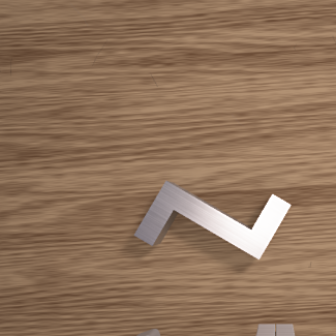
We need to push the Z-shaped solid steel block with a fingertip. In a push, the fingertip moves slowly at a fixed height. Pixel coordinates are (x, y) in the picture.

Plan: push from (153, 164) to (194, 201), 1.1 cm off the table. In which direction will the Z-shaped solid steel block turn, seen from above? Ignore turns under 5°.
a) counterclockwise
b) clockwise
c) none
c
